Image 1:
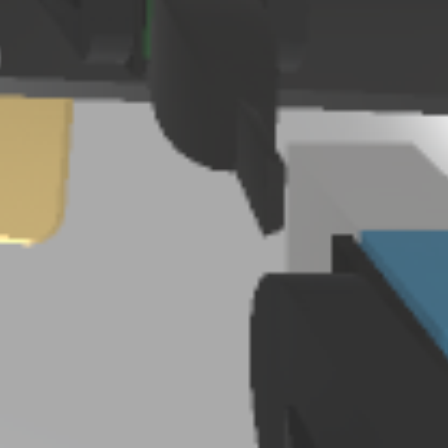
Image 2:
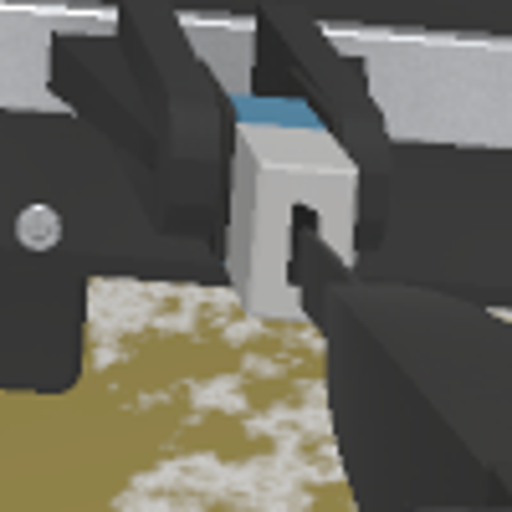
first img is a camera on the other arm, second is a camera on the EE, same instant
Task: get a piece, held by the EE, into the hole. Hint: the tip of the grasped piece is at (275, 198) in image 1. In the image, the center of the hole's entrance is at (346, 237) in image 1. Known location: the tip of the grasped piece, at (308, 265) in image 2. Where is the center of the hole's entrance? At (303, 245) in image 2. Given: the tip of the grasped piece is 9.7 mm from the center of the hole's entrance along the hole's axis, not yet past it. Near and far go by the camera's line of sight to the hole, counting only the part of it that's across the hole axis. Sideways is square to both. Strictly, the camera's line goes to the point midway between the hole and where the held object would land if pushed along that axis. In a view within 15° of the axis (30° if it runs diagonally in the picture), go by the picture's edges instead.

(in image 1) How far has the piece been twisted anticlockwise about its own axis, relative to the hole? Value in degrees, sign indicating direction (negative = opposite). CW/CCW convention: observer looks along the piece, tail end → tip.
3

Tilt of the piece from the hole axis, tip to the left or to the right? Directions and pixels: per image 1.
Left

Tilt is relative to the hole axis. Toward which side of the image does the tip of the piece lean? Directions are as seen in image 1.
Left

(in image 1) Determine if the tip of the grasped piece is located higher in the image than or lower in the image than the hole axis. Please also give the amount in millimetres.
Lower, 1.5 mm

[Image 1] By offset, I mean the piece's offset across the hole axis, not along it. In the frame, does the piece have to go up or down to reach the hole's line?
It has to go up in the frame.
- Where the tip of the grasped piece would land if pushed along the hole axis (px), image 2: (285, 223)
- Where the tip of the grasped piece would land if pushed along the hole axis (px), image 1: (321, 261)
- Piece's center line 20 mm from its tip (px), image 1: (227, 99)
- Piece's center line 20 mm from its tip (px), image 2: (405, 381)
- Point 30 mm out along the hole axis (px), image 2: (397, 408)
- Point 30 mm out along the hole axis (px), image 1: (220, 80)

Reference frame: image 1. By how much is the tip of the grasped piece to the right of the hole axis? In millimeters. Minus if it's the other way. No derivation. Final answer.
-1.5

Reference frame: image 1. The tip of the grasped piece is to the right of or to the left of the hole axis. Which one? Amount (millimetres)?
Left, 1.5 mm
